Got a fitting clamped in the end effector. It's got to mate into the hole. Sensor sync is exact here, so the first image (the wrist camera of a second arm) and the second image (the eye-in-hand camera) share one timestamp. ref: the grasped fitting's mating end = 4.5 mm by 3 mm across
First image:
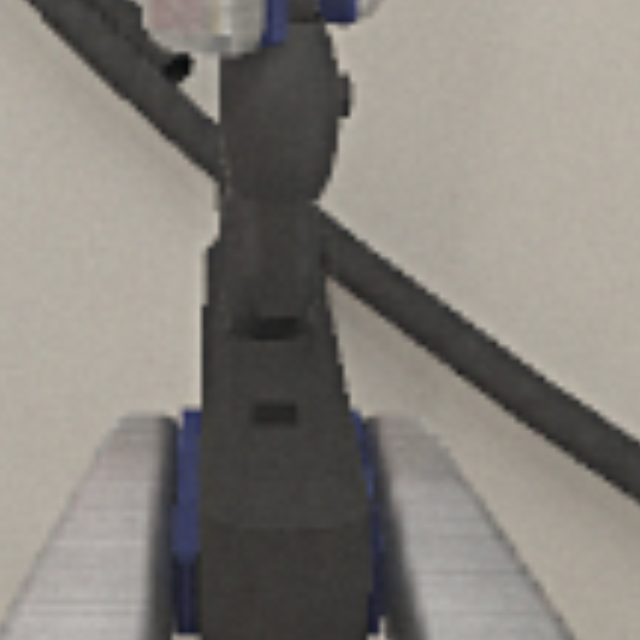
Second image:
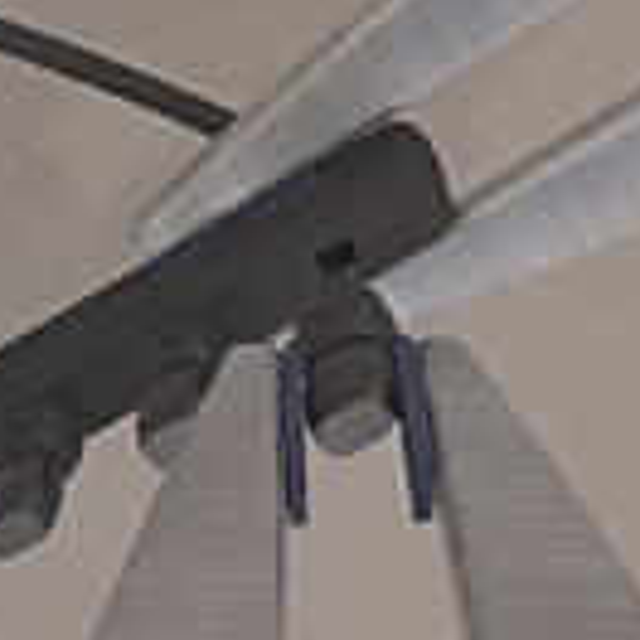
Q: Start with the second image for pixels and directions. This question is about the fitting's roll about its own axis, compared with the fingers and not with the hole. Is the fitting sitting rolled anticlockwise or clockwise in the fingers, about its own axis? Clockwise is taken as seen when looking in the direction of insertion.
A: anticlockwise

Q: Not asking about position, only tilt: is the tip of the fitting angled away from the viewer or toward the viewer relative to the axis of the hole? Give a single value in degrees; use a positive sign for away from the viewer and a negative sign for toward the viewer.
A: -0.4

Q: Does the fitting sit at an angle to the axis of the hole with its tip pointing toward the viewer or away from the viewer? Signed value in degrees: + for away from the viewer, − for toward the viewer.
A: -0.4

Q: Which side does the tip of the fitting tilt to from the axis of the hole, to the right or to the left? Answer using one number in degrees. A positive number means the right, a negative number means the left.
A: 0.0

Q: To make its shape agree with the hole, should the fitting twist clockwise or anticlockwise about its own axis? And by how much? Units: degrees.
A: Unclear from this view: somewhere between 12.0 deg clockwise and 20.0 deg anticlockwise. A closer look or another angle would help.
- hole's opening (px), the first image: [275, 413]
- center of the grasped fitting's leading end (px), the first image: [278, 309]
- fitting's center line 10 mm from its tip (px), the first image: [278, 179]
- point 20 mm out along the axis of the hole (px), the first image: [277, 155]
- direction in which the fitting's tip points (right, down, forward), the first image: [0.01, 0.98, 0.22]
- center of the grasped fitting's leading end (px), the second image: [339, 282]
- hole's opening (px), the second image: [337, 257]
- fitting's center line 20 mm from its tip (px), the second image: [347, 358]
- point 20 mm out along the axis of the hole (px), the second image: [344, 325]
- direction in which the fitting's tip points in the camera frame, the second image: [0.00, -0.31, 0.95]
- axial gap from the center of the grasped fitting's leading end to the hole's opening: 8.2 mm
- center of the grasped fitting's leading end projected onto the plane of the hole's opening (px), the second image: [336, 256]
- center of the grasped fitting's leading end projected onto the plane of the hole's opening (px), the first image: [277, 413]
